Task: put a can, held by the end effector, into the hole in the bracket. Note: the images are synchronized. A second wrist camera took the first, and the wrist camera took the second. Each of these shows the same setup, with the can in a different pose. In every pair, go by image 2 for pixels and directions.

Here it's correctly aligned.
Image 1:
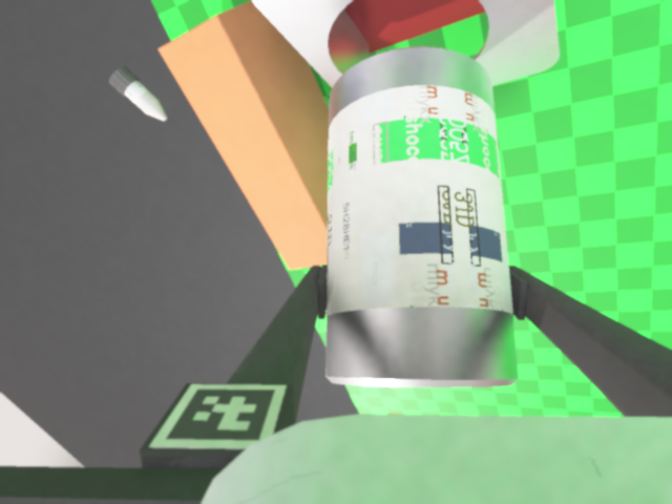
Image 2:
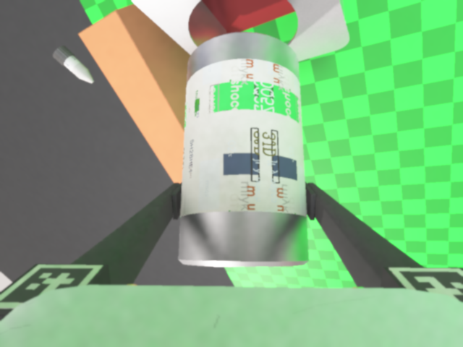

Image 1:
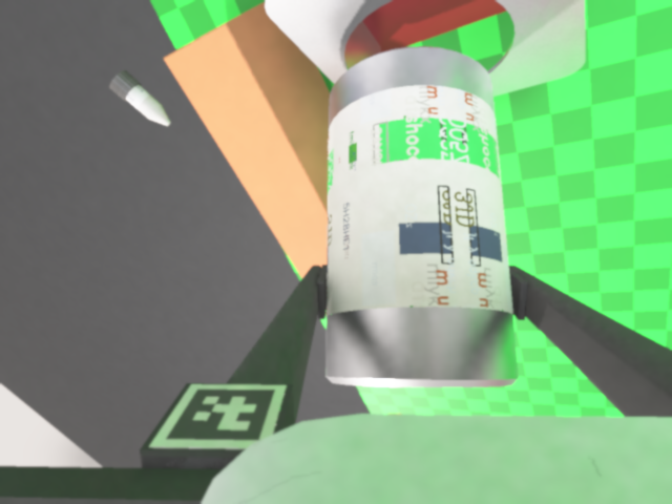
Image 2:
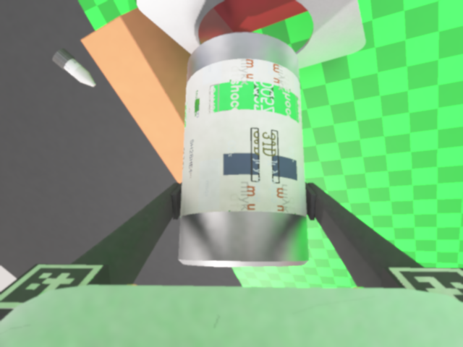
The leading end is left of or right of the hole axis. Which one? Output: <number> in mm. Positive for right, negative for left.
-7.3
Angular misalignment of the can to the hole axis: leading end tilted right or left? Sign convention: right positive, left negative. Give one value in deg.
+1
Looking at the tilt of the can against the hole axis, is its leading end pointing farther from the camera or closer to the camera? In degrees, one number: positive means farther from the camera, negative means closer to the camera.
+2
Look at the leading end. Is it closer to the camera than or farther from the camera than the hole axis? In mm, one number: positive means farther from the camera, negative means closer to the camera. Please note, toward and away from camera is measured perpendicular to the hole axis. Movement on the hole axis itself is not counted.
+4.6
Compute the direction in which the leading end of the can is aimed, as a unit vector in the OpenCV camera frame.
[0.01, -0.97, 0.25]

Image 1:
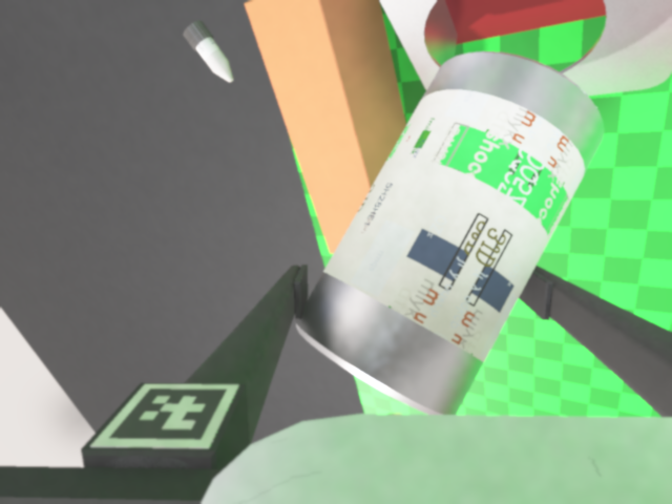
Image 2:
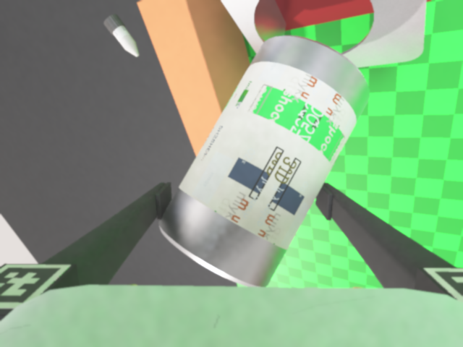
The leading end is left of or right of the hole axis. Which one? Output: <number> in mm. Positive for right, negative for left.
+5.1
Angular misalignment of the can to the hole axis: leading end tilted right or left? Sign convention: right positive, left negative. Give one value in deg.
+20
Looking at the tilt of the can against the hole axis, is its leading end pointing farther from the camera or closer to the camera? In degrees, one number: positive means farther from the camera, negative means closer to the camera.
-5
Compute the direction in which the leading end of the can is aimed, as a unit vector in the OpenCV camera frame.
[0.49, -0.87, 0.07]

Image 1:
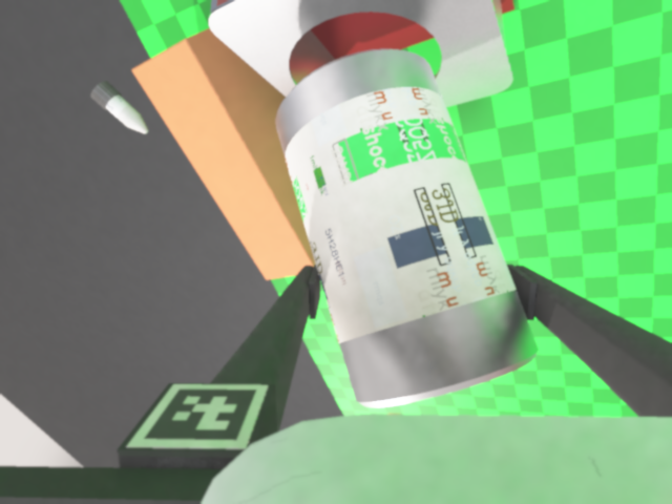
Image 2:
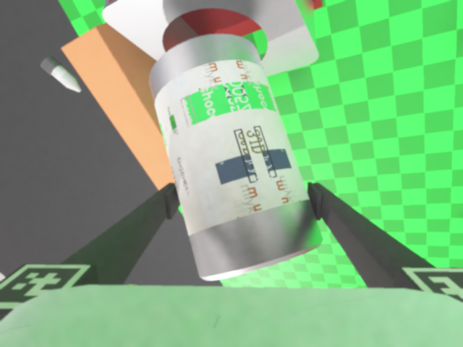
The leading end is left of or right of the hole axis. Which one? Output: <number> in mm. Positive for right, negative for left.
-6.3
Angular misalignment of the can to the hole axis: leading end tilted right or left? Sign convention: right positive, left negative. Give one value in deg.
-17
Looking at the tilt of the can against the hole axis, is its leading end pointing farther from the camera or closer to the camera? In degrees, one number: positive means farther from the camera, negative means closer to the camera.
0
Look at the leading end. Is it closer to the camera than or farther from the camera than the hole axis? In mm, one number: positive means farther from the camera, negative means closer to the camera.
-10.7
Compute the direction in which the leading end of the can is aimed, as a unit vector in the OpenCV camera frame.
[-0.28, -0.94, 0.20]

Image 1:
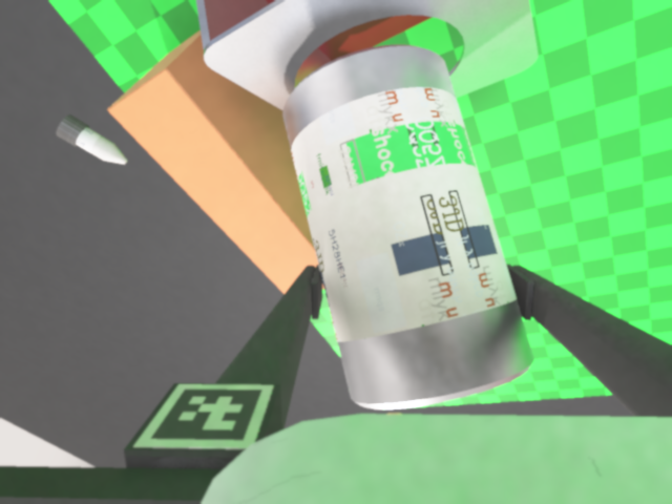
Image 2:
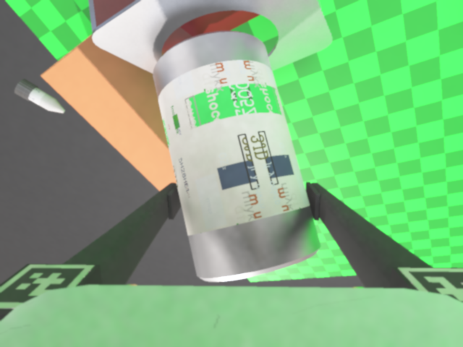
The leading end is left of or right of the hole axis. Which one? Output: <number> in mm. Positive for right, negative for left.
-7.0
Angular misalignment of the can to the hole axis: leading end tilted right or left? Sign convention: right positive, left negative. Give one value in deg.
-3
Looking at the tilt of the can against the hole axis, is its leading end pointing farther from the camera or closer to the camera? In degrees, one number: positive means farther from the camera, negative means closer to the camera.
-1
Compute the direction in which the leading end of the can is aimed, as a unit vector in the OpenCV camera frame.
[-0.24, -0.96, 0.14]
